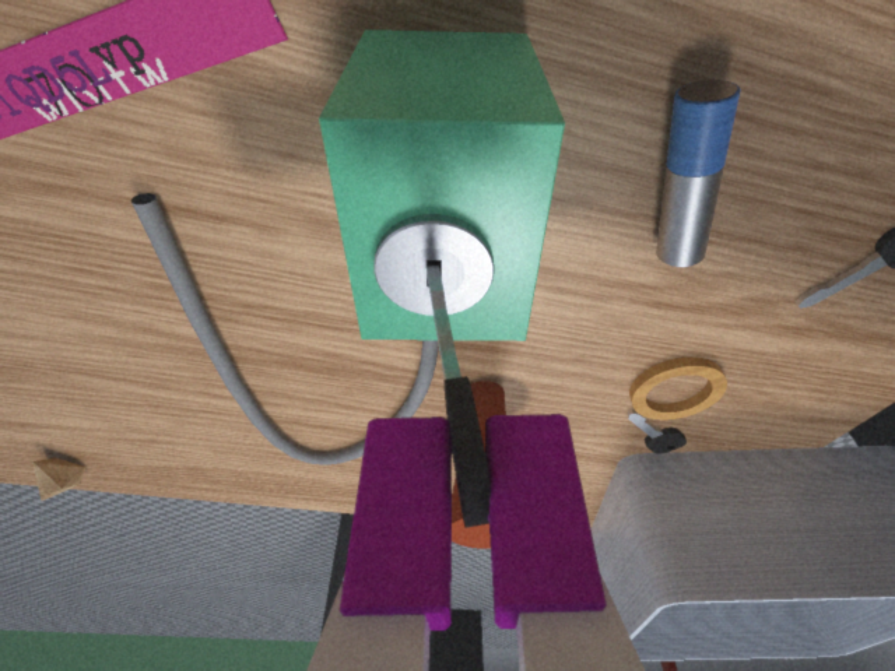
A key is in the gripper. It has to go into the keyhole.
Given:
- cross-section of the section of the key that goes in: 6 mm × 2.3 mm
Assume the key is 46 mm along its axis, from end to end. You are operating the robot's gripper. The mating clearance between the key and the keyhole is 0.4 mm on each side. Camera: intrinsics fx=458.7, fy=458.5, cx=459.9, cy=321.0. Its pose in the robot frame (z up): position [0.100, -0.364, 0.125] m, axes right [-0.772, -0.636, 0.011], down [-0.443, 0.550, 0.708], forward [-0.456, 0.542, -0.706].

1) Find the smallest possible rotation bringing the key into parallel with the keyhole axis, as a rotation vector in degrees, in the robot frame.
[-1, 10, 0]
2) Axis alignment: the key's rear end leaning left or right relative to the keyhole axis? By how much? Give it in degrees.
9 degrees right
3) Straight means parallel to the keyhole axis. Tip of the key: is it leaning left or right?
Left.
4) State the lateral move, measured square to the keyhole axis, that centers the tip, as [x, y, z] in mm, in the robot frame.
[-1.1, 1.0, 0.0]
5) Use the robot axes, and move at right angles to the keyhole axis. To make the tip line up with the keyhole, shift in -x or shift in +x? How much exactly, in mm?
1.1 mm -x
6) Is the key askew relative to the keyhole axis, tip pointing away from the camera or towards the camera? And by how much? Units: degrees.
5 degrees towards
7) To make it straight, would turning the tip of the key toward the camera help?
No
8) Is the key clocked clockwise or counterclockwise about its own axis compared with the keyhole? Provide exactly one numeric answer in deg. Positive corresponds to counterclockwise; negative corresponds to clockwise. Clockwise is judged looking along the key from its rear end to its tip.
3
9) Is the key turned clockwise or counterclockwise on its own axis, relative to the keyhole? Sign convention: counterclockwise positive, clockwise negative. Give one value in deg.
3
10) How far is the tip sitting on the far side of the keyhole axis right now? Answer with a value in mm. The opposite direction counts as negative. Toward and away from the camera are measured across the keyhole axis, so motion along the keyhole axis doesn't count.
-1.4
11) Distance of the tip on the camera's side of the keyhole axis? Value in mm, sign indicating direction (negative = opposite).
1.4
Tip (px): (432, 269)
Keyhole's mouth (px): (434, 273)
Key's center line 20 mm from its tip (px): (448, 354)
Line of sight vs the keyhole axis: 39 degrees
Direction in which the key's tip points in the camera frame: [-0.16, -0.76, 0.63]
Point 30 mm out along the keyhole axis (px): (428, 403)
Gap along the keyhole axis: 0.4 mm
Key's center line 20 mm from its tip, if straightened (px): (428, 347)
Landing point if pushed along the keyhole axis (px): (432, 267)
